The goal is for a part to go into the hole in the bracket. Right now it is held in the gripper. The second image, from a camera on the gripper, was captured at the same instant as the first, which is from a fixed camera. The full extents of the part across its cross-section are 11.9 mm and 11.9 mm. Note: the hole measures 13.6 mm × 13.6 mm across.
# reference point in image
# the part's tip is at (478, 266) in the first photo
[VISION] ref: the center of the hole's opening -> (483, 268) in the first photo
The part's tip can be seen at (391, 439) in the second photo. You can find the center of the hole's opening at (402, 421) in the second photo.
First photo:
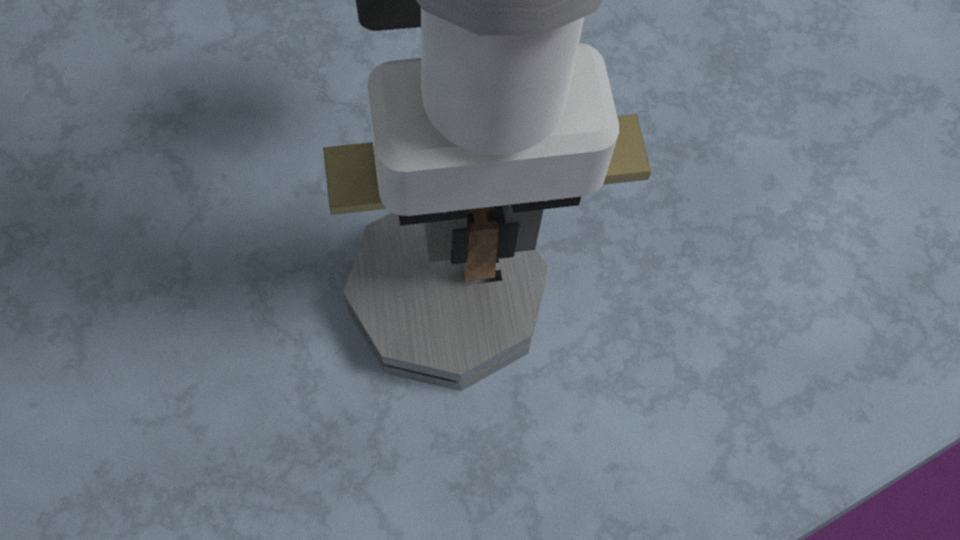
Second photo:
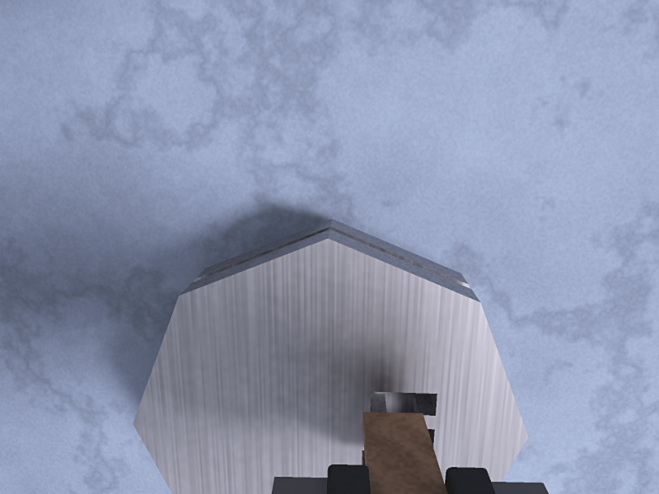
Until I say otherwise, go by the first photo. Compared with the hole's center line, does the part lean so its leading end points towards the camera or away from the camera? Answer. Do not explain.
Towards

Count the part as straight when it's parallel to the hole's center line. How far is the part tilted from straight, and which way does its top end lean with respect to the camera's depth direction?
4 degrees, top end away from the camera

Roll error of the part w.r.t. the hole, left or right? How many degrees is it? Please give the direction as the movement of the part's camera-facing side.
0°

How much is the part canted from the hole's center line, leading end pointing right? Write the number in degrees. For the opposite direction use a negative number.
-1

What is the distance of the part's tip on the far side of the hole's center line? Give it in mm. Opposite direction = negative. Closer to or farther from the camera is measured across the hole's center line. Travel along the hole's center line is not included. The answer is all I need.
-2
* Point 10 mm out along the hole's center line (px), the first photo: (484, 256)
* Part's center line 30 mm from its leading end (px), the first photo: (480, 225)
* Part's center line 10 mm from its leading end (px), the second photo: (397, 470)
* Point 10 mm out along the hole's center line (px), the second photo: (407, 452)
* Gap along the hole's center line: 4 mm
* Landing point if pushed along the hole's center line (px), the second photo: (390, 426)
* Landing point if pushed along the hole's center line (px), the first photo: (478, 271)

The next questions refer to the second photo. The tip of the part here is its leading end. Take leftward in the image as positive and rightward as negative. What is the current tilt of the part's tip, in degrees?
2°

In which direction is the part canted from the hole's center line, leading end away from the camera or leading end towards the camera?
Away

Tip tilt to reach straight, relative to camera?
4° toward the camera.
